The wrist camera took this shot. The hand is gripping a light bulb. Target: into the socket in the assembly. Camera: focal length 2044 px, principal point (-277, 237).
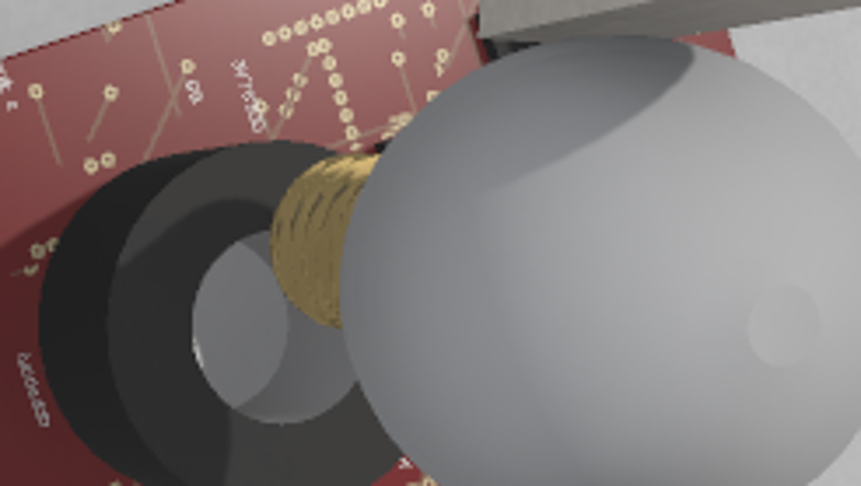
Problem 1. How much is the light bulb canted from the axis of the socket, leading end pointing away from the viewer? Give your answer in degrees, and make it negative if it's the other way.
1

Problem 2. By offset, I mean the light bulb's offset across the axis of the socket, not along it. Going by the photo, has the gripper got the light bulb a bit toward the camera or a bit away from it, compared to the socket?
A bit away from the camera, 1.3 mm.

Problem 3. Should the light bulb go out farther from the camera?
No
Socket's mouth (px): (282, 326)
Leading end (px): (348, 240)
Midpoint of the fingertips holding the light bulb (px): (540, 289)
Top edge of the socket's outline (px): (281, 229)
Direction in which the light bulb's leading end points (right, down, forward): [-0.19, -0.10, 0.98]
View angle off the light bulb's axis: 29°
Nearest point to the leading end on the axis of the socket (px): (332, 328)
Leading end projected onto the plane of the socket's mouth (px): (298, 242)
